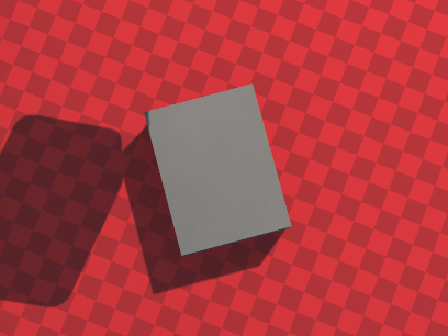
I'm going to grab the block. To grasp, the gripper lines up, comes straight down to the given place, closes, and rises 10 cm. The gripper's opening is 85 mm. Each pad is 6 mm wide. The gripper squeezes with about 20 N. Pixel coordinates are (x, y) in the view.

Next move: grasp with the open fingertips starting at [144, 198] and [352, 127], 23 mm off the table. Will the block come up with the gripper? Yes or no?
Yes
